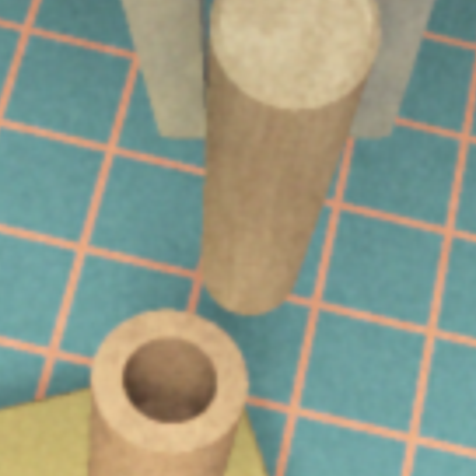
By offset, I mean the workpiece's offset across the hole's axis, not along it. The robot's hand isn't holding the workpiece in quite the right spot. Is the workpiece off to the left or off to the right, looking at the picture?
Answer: It's off to the right.

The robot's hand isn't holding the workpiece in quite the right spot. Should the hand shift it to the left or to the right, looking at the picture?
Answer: It should shift it to the left.

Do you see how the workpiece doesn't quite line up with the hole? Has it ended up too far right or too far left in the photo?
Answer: It's ended up too far right.

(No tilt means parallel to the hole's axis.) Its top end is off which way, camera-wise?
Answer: Toward the camera.

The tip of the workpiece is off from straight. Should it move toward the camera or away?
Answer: toward

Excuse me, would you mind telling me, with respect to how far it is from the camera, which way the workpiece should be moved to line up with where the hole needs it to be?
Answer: Nearer the camera
